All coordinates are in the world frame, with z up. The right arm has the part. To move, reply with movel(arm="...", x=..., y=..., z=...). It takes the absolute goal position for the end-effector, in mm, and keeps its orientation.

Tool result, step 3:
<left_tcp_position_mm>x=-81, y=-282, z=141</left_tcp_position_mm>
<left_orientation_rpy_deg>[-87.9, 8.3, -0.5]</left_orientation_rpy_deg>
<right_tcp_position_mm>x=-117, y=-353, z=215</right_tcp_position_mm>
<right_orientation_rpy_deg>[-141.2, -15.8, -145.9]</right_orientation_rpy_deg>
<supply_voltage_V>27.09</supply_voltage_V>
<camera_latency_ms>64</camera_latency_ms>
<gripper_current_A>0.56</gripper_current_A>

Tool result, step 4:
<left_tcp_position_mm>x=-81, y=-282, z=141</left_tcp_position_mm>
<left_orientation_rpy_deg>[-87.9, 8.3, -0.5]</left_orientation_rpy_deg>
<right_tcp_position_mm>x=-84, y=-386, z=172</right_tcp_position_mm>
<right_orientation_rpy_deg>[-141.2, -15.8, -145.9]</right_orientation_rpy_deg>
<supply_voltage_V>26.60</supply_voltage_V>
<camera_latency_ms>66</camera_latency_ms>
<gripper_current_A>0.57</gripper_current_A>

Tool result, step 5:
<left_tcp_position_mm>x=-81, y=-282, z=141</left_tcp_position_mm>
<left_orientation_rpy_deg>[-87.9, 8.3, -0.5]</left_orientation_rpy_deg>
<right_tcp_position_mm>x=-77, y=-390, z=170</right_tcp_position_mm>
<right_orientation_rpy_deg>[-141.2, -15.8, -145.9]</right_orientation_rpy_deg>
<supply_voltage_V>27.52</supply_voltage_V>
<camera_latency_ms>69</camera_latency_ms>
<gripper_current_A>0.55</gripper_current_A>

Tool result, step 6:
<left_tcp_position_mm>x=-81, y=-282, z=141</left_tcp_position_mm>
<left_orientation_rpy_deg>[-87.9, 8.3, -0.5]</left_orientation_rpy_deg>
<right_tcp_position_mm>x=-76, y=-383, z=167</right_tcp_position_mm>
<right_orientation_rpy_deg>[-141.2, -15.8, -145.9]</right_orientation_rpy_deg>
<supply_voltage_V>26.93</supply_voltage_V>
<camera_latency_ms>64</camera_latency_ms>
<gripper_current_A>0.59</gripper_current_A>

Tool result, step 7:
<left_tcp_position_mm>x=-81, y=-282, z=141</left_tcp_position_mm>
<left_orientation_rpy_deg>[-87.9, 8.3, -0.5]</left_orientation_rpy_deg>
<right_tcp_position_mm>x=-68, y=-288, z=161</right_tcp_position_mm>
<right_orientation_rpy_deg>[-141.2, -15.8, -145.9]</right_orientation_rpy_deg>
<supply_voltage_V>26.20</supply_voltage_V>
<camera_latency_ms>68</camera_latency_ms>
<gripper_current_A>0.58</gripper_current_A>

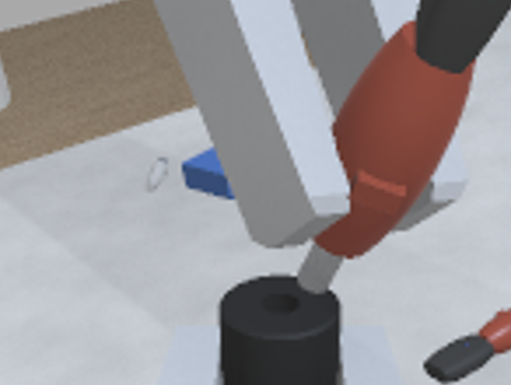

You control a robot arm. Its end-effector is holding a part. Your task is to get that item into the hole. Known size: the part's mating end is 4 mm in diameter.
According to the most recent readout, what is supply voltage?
26.20 V
